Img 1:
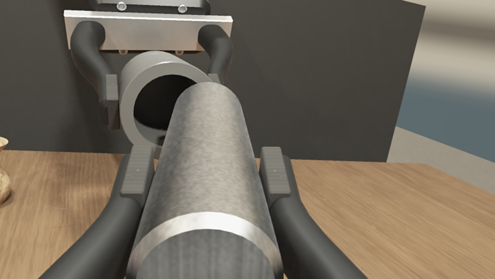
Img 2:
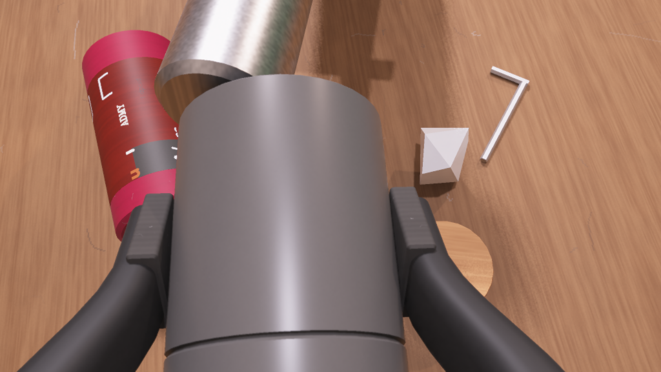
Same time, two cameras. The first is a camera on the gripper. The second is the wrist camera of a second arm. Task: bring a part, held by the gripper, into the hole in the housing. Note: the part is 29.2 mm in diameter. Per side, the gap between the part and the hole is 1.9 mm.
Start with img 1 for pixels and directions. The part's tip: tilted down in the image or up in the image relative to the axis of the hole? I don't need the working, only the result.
Up
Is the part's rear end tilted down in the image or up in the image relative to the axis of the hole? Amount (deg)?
4° down
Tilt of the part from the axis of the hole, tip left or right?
Right
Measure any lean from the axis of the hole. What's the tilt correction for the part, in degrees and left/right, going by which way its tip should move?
13° left
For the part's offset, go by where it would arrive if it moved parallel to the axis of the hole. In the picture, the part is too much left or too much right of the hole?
Too much right
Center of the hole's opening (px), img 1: (173, 112)
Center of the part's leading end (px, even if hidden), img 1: (208, 114)
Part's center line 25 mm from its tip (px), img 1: (207, 134)
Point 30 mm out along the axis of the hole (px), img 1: (184, 129)
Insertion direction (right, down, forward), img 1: [-0.30, -0.26, 0.92]
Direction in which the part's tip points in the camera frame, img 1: [-0.09, -0.34, 0.93]
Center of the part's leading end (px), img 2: (216, 112)
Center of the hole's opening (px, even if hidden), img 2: (281, 132)
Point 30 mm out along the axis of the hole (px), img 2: (278, 24)
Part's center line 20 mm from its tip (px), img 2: (238, 46)
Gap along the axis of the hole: 5.5 mm
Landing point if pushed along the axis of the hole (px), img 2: (216, 133)
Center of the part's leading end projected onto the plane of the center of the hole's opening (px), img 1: (205, 112)
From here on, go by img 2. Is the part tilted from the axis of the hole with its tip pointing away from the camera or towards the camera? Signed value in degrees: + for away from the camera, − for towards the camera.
-4
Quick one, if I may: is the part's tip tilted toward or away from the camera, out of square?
Toward
